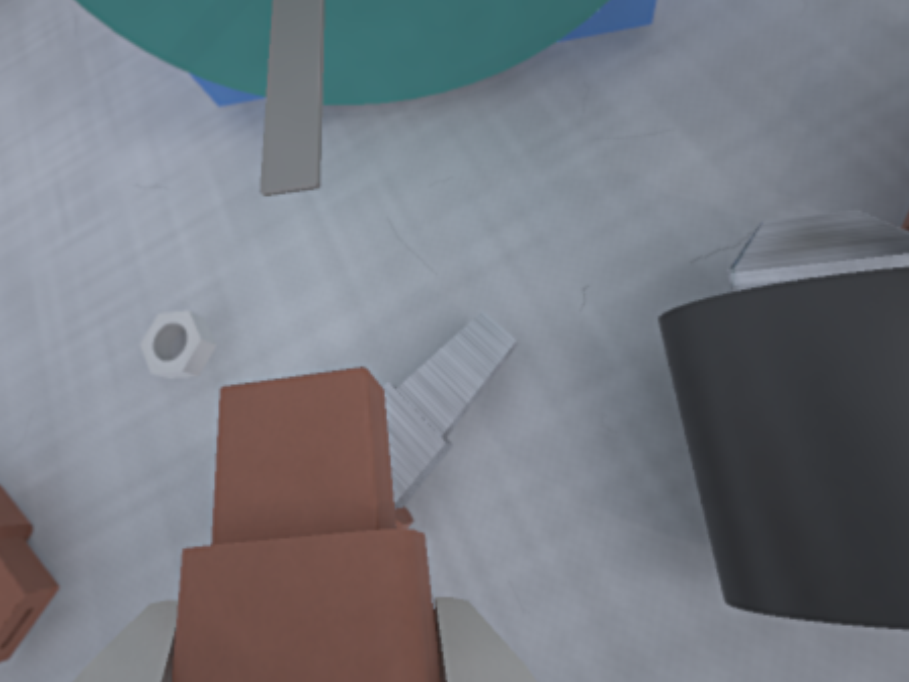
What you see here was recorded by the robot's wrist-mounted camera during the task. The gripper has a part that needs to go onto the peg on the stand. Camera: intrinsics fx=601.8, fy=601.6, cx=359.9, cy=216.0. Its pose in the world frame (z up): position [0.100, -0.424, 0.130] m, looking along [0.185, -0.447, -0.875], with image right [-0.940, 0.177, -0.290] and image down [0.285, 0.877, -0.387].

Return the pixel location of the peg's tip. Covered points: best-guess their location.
[289, 191]
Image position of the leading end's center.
[304, 387]
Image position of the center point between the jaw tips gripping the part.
[310, 609]
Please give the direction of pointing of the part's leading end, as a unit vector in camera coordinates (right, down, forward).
[-0.07, -0.85, 0.52]
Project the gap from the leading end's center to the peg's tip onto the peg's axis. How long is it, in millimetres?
29.7 mm
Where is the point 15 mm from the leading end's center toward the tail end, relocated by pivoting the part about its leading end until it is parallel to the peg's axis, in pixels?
[301, 512]
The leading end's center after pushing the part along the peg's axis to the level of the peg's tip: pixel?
[310, 188]
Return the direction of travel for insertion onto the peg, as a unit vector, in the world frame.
[-0.18, -0.98, 0.00]
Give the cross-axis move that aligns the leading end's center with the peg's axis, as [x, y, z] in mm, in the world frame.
[3.4, -0.6, 0.0]
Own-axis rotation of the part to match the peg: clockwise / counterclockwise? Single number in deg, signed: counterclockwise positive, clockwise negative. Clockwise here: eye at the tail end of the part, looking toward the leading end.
+3
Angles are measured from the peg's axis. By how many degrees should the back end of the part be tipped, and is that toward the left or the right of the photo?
3°, toward the left.
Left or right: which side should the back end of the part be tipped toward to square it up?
Left
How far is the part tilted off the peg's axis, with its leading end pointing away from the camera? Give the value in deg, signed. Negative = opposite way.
+8
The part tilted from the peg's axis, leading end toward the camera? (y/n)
no
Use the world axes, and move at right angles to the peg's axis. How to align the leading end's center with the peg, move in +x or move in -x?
+x
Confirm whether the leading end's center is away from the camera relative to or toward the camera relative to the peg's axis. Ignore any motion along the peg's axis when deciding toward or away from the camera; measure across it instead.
toward
